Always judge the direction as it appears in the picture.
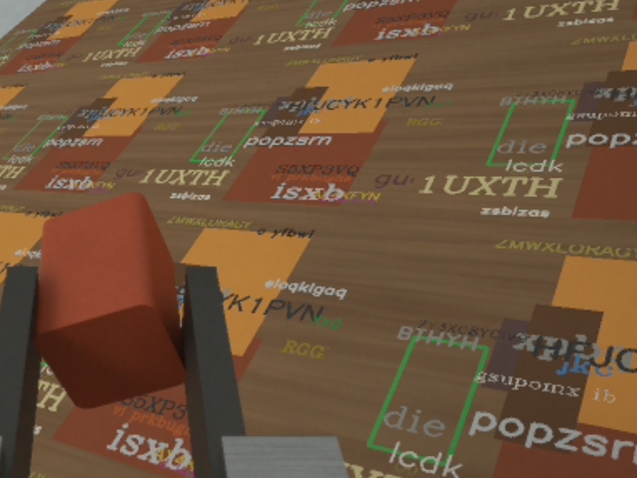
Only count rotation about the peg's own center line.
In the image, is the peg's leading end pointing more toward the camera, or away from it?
away
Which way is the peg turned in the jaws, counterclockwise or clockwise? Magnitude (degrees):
21° counterclockwise
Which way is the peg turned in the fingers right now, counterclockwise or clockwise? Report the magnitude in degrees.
21° counterclockwise
